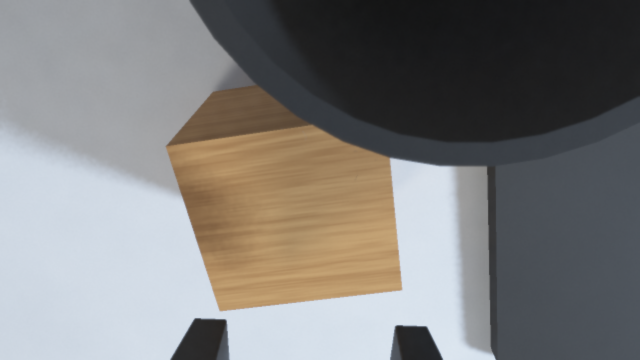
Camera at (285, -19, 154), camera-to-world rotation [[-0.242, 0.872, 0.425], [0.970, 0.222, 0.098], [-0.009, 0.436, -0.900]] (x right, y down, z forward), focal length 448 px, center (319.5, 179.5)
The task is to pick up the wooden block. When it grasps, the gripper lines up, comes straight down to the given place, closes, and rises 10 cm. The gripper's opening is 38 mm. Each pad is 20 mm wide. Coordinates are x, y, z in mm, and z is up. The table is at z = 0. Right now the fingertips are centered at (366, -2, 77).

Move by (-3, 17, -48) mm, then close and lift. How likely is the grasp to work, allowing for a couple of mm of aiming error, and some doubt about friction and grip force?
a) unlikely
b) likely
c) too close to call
a
